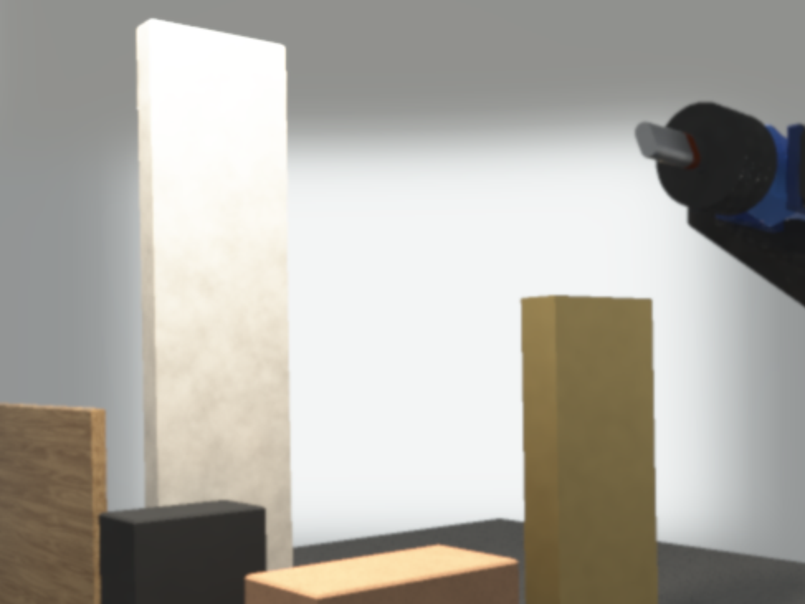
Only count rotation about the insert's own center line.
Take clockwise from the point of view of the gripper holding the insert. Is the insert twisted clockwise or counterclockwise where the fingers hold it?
Clockwise
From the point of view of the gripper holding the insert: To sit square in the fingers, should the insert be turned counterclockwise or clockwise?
Counterclockwise
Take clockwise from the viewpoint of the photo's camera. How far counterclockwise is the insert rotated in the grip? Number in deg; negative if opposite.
21
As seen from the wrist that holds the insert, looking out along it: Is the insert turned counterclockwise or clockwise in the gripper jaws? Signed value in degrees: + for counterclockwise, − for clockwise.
-21
